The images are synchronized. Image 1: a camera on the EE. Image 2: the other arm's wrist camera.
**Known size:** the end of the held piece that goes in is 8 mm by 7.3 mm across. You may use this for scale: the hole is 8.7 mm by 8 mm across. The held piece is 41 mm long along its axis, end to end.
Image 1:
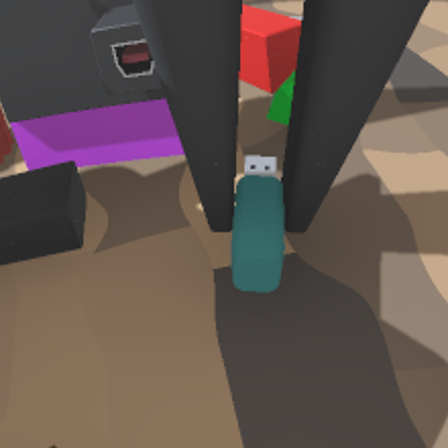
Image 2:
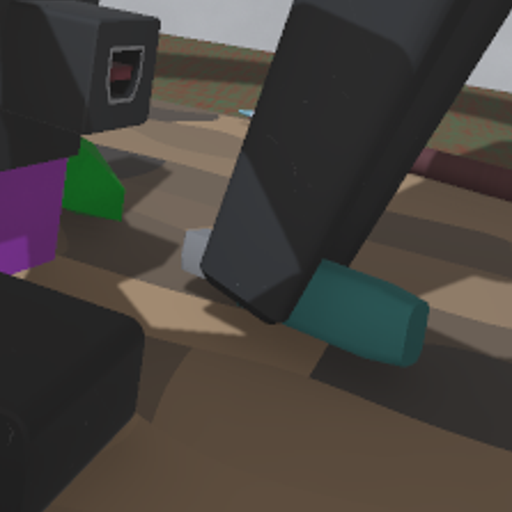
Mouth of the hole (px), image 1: (134, 58)
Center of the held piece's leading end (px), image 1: (259, 167)
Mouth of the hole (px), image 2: (124, 74)
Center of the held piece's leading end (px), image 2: (192, 248)
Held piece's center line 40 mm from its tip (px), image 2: (408, 331)
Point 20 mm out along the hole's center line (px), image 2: (235, 102)
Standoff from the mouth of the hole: 2.4 mm
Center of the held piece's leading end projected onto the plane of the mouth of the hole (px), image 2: (181, 244)
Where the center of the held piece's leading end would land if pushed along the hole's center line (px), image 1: (259, 162)

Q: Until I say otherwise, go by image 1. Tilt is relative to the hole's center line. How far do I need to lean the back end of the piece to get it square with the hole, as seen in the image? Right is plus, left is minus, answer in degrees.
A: 2°

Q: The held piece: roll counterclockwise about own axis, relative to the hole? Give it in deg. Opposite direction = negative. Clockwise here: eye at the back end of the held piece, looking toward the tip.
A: -8

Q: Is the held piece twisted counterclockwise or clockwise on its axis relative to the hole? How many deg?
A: Clockwise, 8 deg

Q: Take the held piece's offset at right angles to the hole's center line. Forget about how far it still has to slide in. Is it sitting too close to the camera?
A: No

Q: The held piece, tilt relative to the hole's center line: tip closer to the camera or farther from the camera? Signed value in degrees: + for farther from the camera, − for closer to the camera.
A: -1
